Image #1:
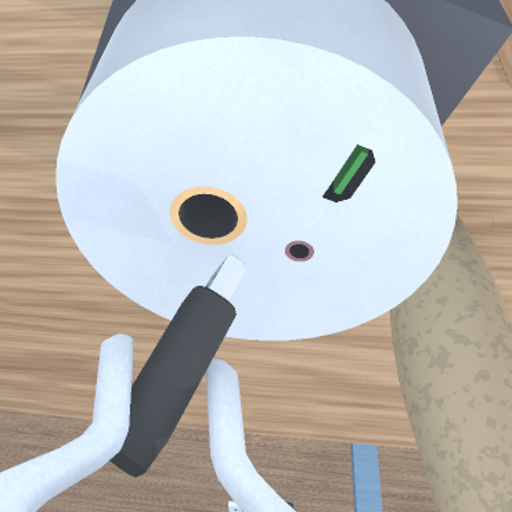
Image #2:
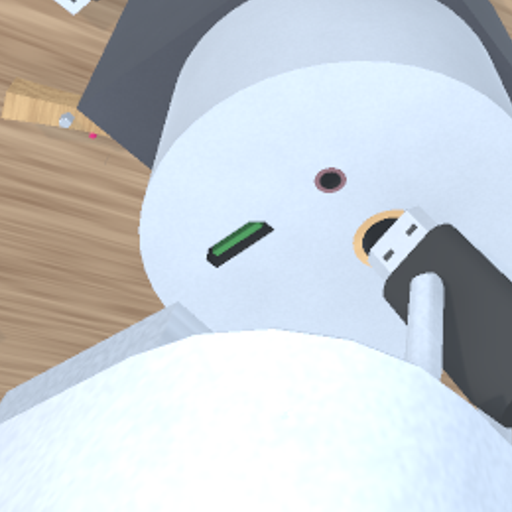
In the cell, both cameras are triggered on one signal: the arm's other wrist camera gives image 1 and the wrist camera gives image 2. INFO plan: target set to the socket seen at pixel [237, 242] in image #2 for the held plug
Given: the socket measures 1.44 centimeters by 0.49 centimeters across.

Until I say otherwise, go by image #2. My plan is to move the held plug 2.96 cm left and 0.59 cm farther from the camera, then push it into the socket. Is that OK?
No. Swing the held plug's rear end 26 degrees left, pivoting on its tip. Then make that move, and slide it straight in.

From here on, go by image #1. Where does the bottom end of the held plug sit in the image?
x=230, y=270

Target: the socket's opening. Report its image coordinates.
x=350, y=176

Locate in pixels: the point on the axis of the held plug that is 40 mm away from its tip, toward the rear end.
x=122, y=458

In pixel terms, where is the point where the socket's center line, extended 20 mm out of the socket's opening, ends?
x=357, y=253

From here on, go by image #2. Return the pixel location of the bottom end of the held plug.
x=393, y=233

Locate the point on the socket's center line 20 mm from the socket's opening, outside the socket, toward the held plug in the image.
x=228, y=323

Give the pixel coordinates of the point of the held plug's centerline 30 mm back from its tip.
x=493, y=341

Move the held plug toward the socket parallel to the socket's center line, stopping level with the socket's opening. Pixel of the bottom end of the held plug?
x=389, y=207

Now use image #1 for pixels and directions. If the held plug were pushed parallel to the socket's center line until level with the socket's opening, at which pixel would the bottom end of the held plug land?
x=233, y=243
